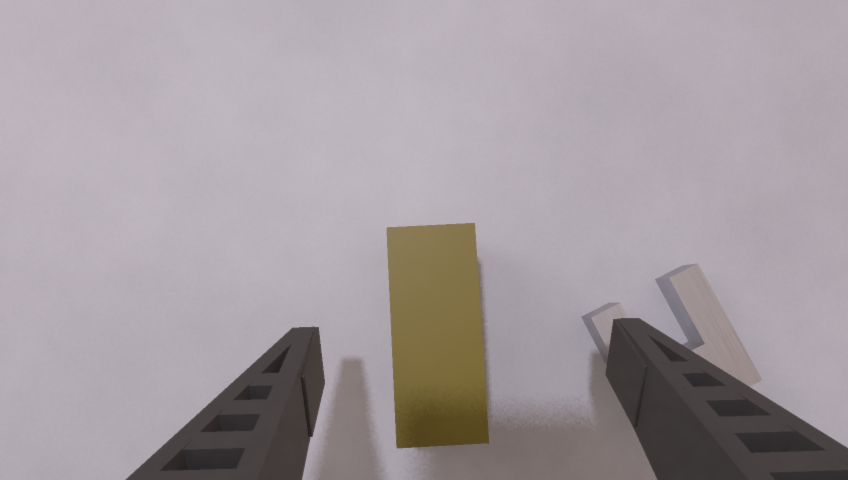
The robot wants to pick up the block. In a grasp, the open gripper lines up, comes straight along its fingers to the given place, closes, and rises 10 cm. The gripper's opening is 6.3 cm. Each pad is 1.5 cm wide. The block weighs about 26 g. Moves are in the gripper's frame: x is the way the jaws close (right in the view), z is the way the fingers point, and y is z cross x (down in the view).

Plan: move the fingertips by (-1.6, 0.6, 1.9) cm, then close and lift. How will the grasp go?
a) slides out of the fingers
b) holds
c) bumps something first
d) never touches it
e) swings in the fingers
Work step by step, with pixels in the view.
Open fingertips: (272, 334) and (518, 327)
Their height above the table: 1.4 cm
Way in: clear.
The fingers overlap it by 2.1 cm from their tips.
Width at the pads: 2.1 cm
Once gripped, the pads press on it head-on.
Weight: about 26 g
Center of mass: (434, 329)
The pads can hold that.
Answer: b
